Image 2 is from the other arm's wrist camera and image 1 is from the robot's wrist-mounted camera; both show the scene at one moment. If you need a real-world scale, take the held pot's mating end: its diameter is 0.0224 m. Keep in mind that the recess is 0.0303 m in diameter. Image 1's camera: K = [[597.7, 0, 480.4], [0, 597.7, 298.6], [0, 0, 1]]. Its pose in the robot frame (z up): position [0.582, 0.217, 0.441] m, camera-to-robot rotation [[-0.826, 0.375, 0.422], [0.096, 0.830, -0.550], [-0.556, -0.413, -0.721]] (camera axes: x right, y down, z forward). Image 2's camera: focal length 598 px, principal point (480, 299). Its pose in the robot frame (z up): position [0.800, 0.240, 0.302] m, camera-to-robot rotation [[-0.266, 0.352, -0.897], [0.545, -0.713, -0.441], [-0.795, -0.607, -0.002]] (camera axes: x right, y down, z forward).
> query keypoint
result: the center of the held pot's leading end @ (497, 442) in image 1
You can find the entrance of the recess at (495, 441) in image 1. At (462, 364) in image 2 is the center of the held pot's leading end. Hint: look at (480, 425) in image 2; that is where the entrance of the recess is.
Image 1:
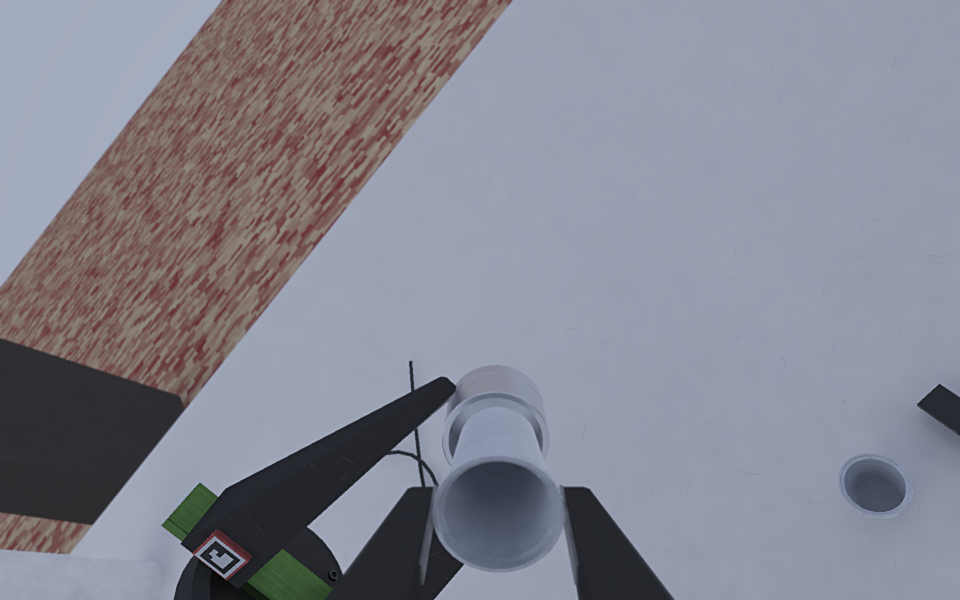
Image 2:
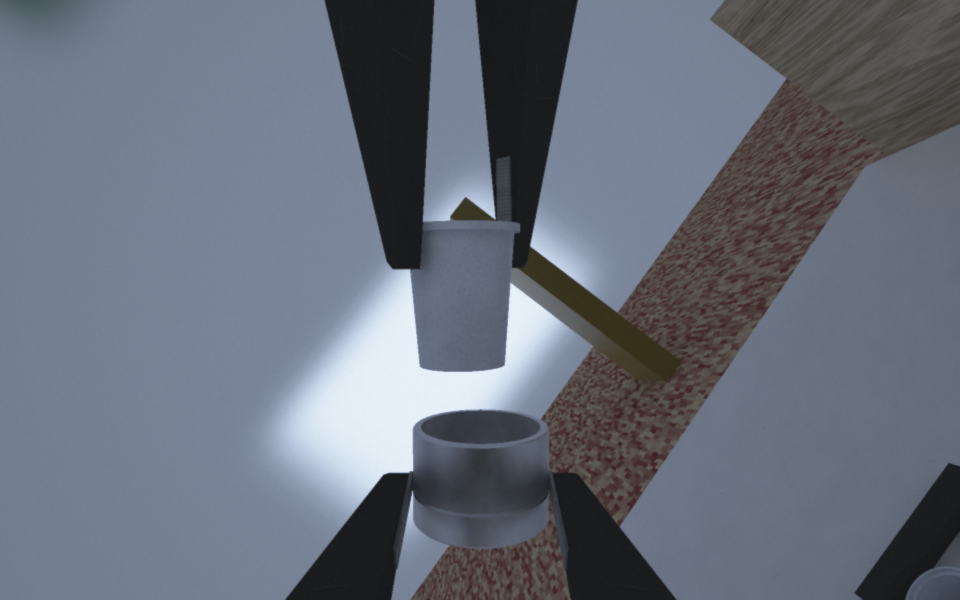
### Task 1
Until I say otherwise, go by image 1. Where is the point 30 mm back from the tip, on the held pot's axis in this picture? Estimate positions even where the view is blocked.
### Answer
(498, 500)
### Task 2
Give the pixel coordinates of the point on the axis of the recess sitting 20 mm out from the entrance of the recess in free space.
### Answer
(495, 475)
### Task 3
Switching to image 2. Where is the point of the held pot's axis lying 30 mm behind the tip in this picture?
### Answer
(460, 249)
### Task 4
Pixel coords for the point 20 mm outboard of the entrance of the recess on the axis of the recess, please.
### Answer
(480, 347)
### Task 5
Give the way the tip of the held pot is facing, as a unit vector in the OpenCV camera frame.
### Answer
[0.01, 1.00, 0.05]
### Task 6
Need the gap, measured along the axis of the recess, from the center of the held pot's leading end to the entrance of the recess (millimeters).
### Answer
14.6 mm
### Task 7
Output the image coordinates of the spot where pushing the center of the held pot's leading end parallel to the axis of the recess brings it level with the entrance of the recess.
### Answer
(462, 419)
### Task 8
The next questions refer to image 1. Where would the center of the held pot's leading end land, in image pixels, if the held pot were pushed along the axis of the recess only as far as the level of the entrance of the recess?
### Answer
(497, 420)
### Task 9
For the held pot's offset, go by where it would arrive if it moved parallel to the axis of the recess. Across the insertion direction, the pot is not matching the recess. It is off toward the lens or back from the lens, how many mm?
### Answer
Toward the lens, 7.5 mm.
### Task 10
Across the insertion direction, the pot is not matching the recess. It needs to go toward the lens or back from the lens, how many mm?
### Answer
Back from the lens, 7.5 mm.
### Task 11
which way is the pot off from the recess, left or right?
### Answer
right
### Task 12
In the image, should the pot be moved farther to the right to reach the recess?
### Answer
No
